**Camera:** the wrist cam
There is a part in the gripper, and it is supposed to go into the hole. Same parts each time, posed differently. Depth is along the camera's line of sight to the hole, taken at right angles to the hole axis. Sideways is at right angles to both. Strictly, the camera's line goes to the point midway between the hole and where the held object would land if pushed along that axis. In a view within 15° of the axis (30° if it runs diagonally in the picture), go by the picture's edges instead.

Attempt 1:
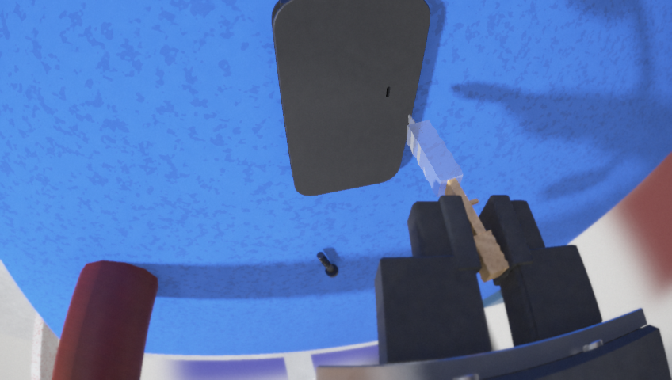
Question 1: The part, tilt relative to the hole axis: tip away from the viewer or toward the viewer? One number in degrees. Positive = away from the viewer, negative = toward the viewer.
0

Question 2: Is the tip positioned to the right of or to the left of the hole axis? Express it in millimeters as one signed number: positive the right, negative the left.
1.3

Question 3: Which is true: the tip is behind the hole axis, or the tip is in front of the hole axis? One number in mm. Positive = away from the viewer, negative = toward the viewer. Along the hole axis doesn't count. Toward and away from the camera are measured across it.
1.9

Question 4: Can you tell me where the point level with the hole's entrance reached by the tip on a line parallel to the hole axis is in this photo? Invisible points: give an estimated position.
[392, 93]

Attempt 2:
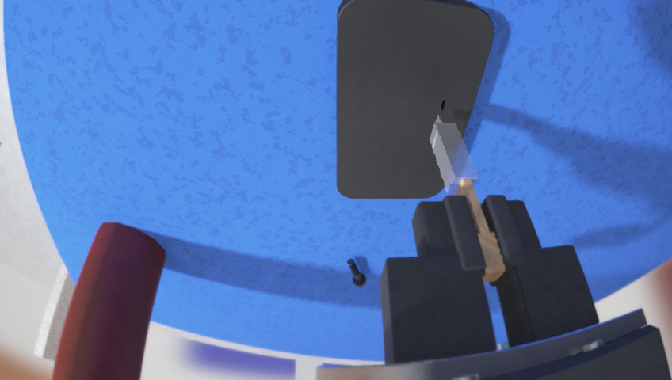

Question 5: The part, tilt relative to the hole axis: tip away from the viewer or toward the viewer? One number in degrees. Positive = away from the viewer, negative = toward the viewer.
-2

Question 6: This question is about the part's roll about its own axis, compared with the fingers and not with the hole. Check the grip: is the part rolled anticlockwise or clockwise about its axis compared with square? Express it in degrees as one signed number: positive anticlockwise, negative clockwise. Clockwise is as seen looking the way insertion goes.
0

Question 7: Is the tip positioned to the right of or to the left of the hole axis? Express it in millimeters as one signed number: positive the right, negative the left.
-4.6

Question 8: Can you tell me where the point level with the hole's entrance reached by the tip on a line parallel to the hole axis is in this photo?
[432, 108]

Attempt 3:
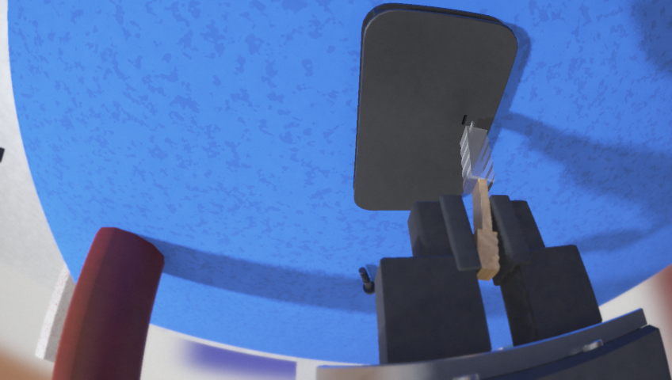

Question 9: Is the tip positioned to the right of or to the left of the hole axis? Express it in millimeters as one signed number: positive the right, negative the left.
1.6

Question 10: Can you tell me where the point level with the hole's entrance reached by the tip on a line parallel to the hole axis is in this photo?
[468, 120]

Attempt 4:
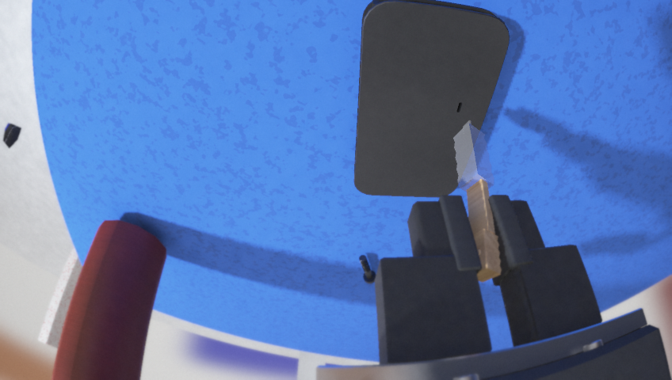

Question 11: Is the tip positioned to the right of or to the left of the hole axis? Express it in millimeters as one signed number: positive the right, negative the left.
0.0

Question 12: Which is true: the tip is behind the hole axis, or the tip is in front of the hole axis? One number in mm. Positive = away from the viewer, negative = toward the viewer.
0.0

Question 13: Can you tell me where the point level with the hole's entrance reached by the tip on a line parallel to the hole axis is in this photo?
[459, 107]

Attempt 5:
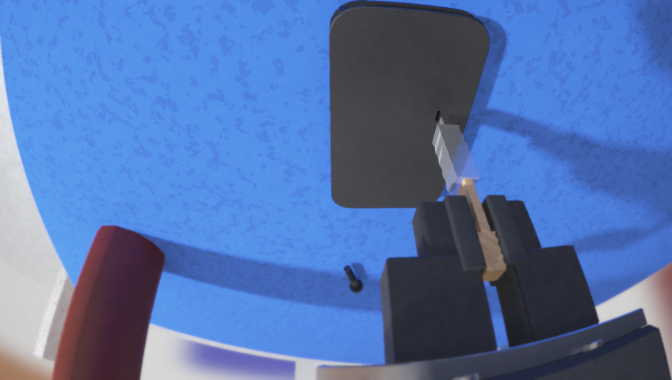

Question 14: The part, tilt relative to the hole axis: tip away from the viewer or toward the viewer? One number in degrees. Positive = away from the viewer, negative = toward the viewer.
0

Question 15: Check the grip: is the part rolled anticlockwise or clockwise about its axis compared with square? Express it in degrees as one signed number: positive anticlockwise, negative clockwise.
0

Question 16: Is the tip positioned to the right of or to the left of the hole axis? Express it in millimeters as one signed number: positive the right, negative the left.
0.0

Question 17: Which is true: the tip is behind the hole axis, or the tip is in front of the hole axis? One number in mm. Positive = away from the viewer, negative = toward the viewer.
0.0

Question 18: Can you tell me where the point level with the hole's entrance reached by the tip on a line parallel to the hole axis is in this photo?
[437, 116]
